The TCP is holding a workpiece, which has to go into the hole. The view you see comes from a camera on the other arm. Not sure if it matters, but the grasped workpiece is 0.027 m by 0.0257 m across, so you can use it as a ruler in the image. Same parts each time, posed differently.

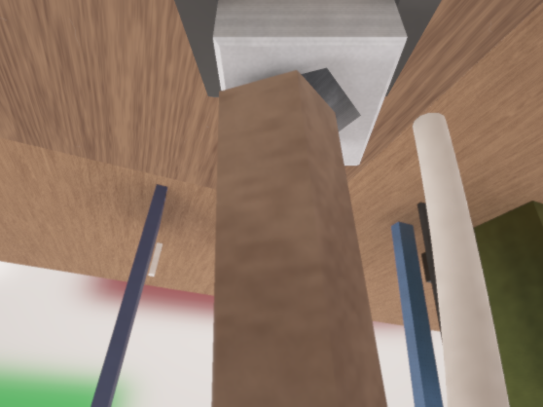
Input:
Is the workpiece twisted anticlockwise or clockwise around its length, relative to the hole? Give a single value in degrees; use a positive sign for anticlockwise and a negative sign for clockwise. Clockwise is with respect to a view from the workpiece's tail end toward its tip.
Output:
0
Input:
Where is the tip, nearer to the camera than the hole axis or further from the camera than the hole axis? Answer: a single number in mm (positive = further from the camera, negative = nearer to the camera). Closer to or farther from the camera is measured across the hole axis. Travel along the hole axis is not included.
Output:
-4.1
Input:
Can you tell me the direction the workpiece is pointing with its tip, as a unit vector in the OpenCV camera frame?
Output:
[-0.05, -0.88, 0.47]

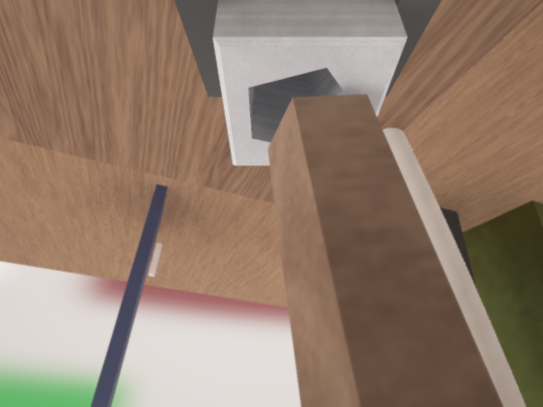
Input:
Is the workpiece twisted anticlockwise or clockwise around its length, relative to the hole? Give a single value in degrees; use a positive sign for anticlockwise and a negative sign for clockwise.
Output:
-20
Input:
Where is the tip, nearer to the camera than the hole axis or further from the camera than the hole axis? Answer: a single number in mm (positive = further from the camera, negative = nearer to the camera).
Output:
3.8
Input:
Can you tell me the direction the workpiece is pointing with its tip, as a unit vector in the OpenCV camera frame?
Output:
[-0.10, -0.78, 0.62]

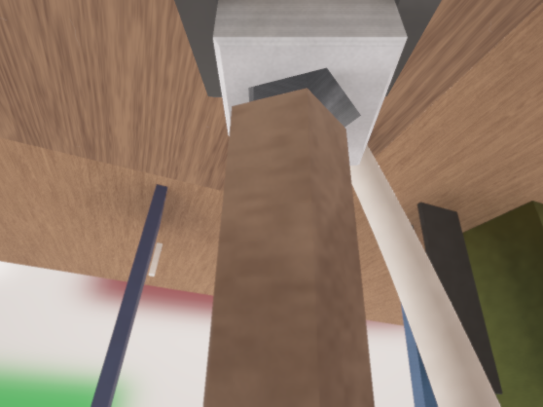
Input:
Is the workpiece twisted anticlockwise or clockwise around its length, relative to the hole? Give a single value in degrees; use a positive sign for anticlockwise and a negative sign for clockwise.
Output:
2
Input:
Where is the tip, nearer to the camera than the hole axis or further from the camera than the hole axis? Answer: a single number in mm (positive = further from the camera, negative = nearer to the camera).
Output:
-0.9
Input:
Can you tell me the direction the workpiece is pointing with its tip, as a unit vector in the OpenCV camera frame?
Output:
[0.02, -0.88, 0.47]

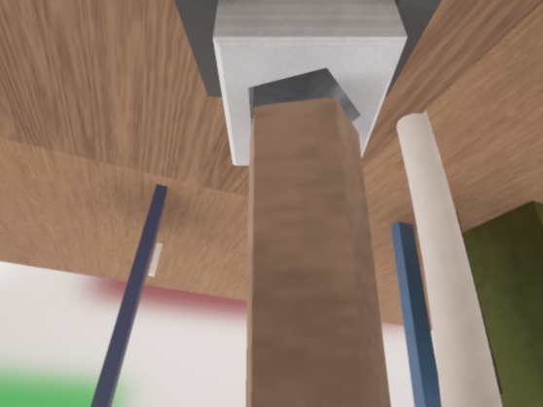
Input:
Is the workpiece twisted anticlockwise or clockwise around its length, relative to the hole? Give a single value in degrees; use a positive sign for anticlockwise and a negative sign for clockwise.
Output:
-6
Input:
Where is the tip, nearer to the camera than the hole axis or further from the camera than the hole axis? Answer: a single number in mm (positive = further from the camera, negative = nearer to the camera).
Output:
-0.5
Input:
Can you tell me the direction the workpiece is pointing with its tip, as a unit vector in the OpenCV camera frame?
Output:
[-0.01, -0.93, 0.37]

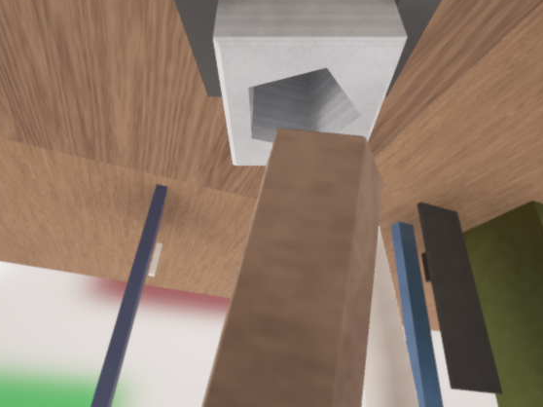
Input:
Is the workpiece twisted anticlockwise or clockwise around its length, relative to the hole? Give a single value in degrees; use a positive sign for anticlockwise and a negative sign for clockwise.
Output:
-10
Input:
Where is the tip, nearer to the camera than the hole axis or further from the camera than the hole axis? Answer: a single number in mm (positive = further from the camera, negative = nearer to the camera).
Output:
-0.2
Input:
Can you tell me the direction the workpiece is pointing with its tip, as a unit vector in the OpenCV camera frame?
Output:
[0.22, -0.88, 0.43]

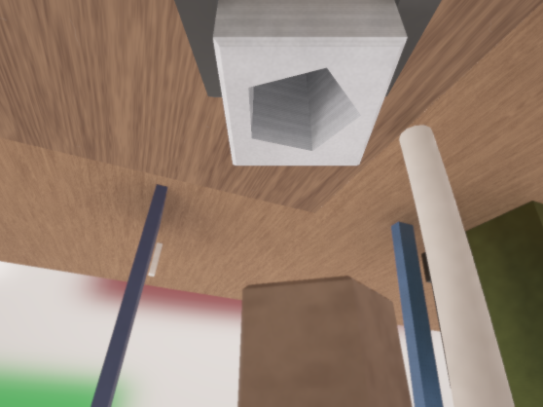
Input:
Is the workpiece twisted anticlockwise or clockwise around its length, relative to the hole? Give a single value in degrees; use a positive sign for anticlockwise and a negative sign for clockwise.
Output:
0
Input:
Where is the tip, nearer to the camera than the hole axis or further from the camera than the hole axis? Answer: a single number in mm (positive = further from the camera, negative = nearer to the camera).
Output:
0.0
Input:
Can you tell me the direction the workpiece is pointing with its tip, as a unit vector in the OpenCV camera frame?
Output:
[0.00, -0.84, 0.54]

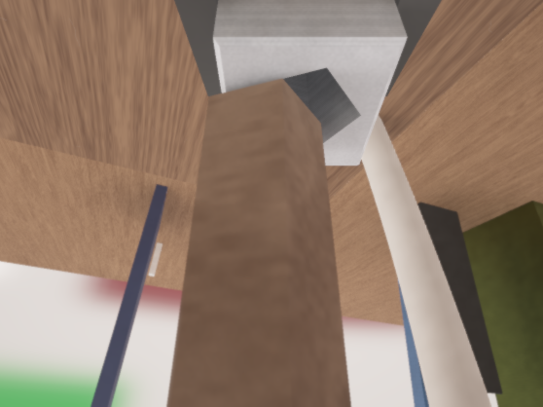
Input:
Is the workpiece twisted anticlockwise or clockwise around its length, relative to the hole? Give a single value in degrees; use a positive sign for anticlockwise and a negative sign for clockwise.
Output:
-1
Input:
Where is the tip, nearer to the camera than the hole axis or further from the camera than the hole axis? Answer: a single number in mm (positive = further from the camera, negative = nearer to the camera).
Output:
-0.5
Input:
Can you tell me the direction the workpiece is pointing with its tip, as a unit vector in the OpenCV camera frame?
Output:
[0.00, -0.84, 0.54]

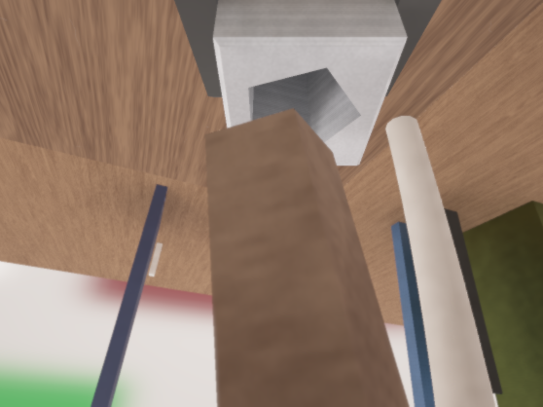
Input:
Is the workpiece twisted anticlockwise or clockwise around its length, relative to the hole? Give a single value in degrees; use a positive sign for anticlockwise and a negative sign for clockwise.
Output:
-3
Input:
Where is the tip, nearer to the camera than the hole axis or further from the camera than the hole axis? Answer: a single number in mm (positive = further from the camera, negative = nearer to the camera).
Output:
-5.4
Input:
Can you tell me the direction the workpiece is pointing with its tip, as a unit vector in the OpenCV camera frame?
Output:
[-0.14, -0.83, 0.54]
